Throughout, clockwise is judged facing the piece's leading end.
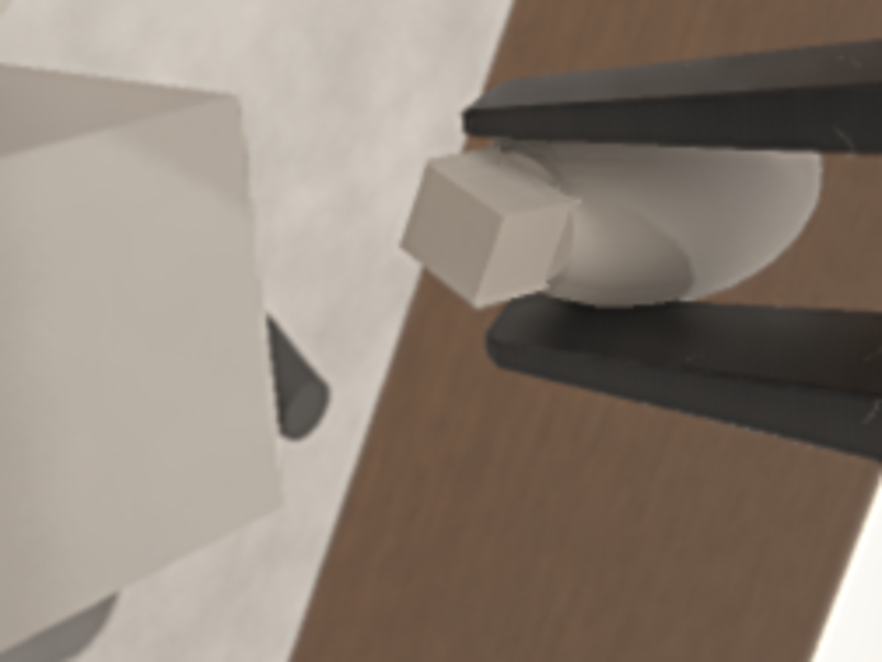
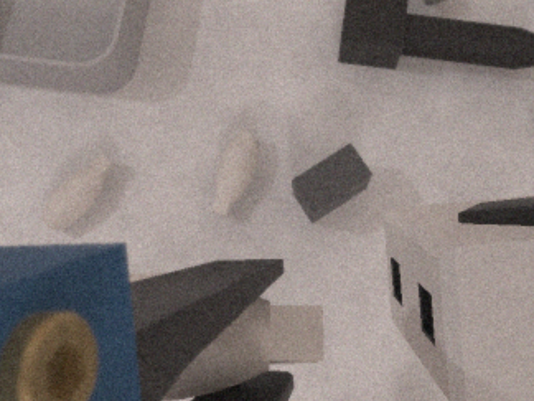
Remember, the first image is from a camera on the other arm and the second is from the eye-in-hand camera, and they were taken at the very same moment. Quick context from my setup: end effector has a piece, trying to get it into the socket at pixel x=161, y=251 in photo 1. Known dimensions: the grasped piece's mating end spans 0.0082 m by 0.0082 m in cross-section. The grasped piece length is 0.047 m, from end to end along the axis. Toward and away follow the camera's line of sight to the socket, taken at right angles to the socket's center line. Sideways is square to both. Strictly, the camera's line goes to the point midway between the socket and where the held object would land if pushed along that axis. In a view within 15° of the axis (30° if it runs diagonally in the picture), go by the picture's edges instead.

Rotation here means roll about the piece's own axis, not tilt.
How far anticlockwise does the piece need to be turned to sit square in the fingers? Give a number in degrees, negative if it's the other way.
24
